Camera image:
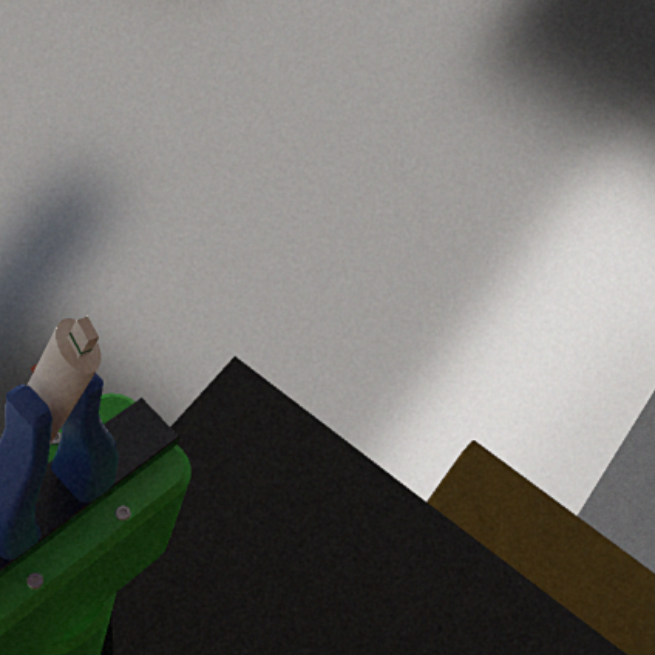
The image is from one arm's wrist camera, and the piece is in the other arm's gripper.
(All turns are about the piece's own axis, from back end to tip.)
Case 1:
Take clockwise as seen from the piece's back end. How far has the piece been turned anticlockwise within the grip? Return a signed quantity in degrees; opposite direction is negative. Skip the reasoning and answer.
11
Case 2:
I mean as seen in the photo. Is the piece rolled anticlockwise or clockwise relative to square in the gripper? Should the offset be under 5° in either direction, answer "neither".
clockwise
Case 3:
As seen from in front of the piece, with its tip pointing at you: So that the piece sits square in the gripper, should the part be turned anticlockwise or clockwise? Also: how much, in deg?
anticlockwise, 11°
